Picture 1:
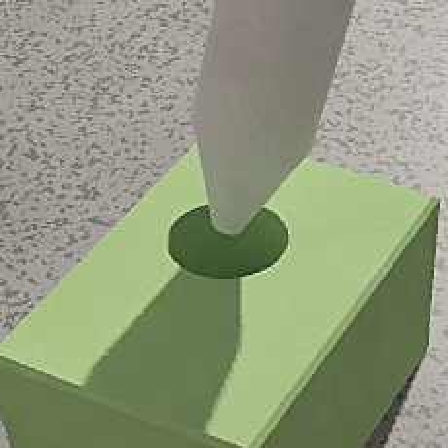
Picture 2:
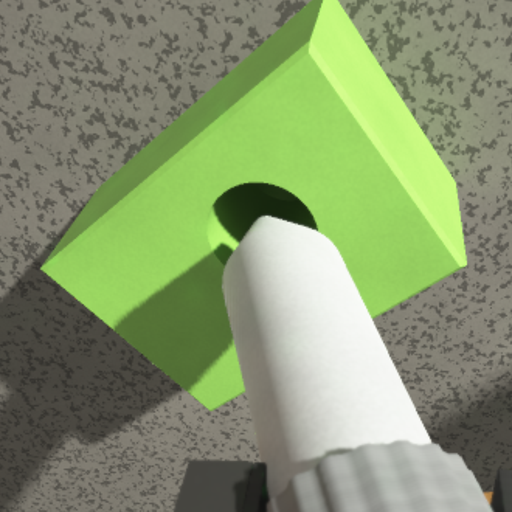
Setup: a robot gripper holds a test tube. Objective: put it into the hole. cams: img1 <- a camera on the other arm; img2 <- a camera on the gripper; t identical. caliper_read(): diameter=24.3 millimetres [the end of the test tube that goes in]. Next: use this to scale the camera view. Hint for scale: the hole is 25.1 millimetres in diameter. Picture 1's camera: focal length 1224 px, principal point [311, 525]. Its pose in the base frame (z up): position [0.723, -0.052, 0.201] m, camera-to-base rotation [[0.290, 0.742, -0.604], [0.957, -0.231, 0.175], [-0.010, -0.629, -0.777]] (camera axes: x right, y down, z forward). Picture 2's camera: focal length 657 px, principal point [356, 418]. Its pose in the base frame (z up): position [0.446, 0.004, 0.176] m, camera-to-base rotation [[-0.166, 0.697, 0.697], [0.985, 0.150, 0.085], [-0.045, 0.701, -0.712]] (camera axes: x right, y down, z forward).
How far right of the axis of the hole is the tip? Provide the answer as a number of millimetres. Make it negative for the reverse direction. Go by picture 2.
0.1
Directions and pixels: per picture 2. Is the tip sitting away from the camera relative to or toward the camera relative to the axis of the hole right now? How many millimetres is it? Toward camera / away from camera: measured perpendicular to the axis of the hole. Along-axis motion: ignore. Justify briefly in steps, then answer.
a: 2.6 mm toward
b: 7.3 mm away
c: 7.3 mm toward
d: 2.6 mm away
Picture 2: tip at [266, 228], hole at [263, 236]
Picture 1: tip at [227, 226], hole at [227, 238]
Let g be the gap along the axis, d the offset away from picture 2's camera, and s the offset to the right in picture 2
s ≈ 0.1 mm
In picture 2 it looks -1.7 mm out along the axis: 0.51 g + 0.86 d = -1.7
In picture 1 it looks 2.5 mm out along the axis: 0.79 g - 0.61 d + 0.01 s = 2.5
Solving: g = 1.1 mm, d = -2.6 mm
So: a
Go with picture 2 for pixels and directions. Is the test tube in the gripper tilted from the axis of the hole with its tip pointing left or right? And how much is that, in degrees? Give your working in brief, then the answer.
Tip at [266, 228]
50 mm back along its center line: [316, 372]
If it were straight, that would be at [222, 379]
The difference has a component of 87.7 px right
At about 6.08 px/mm, that's 87.7 / 6.08 = 14.4 mm
Its tail end leans asin(14.4 / 50) = 17° that way, so its tip points left
So: left, 17°
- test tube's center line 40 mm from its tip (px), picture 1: [275, 36]
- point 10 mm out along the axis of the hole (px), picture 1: [224, 197]
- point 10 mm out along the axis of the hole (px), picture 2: [256, 260]
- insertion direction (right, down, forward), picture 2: [0.05, -0.70, 0.71]
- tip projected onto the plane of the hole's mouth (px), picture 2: [266, 226]
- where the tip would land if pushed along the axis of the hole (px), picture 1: [227, 230]
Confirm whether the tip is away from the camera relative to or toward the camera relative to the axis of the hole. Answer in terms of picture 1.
away
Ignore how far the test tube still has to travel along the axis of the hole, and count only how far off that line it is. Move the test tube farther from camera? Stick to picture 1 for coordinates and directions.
No
